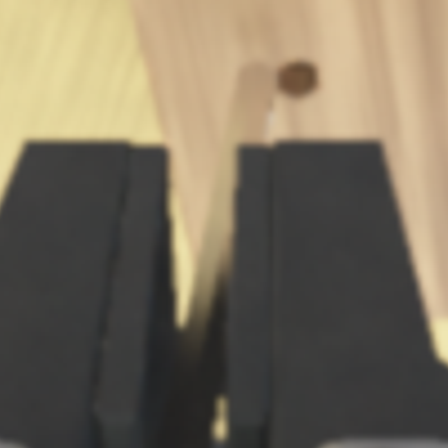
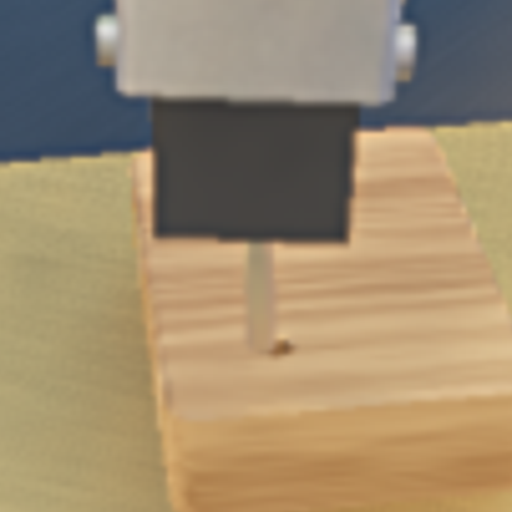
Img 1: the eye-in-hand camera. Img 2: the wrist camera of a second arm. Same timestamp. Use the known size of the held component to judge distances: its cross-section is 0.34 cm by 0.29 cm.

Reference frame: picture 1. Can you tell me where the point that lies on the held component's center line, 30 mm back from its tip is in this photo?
(203, 356)

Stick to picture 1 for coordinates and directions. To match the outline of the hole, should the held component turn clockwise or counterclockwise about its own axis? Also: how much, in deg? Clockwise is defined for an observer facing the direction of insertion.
Hard to tell from this view: probably between 15 deg clockwise and 15 deg counterclockwise. A closer look or another angle would help.

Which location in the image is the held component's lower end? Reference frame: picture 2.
(262, 346)

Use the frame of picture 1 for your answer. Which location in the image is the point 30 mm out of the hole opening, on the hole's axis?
(300, 355)

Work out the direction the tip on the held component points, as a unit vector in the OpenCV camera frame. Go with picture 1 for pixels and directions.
[0.09, -0.51, 0.86]

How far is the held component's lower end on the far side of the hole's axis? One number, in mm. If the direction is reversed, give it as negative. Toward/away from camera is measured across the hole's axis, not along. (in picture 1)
-1.7

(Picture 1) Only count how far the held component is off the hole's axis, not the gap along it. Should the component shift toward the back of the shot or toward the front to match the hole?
Toward the back

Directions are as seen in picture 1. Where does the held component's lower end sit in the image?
(257, 76)

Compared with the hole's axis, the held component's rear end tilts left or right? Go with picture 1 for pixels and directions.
left

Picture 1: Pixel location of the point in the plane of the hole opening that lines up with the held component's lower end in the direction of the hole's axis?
(258, 61)

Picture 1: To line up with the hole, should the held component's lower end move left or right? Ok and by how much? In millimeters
right, 3.1 mm

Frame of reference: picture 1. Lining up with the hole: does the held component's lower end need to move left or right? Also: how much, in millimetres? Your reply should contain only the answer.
right, 3.1 mm

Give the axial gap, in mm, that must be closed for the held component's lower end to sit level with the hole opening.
2.2 mm

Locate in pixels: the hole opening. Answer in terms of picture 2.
(278, 347)

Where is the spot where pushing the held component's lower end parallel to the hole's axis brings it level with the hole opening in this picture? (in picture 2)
(262, 362)

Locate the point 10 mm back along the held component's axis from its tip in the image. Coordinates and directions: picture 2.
(259, 274)

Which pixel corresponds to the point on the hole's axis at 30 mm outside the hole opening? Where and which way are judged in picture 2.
(273, 109)

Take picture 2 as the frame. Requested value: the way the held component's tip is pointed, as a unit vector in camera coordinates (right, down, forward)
[0.05, 0.77, 0.64]

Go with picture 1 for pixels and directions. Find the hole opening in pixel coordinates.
(297, 79)

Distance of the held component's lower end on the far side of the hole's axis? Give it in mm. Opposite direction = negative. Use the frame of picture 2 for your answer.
-3.0

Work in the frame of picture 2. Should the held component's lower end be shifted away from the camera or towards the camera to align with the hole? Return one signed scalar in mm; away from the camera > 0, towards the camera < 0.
3.0
